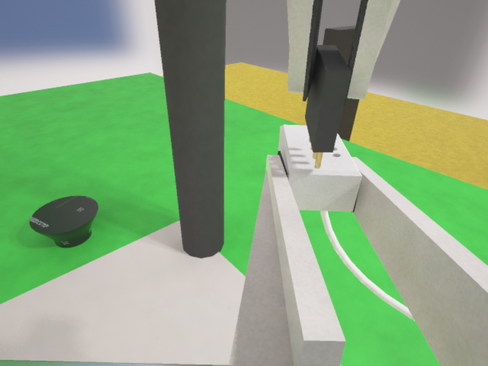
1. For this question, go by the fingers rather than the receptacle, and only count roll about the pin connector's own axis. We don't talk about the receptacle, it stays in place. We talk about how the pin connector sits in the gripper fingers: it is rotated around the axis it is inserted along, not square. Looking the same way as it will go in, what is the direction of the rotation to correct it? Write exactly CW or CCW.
CW

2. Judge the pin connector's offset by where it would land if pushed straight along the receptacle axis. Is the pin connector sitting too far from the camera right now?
No

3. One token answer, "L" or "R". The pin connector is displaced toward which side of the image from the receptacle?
L

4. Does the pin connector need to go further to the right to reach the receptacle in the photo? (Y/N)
Y

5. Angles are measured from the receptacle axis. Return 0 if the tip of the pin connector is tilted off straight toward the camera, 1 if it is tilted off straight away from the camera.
1
